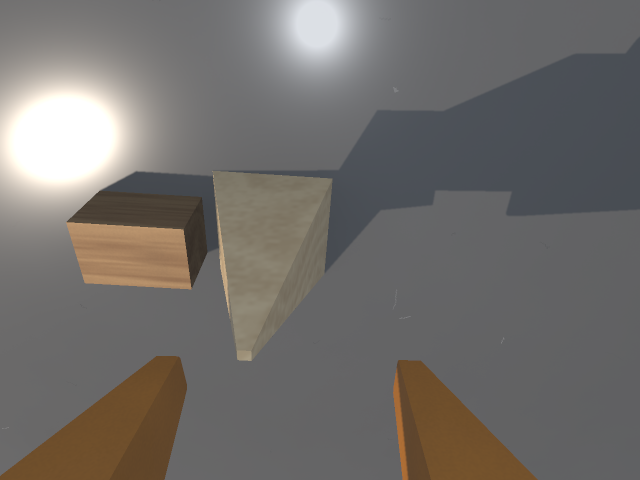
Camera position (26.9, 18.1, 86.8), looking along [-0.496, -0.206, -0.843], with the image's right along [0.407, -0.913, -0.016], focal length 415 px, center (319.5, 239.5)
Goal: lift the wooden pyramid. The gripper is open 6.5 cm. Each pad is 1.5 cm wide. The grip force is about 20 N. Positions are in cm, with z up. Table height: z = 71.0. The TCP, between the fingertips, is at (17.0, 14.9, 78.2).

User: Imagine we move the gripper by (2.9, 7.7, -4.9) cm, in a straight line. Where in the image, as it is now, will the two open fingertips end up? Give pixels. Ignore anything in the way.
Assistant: (20, 134) and (215, 136)

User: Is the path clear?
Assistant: Yes
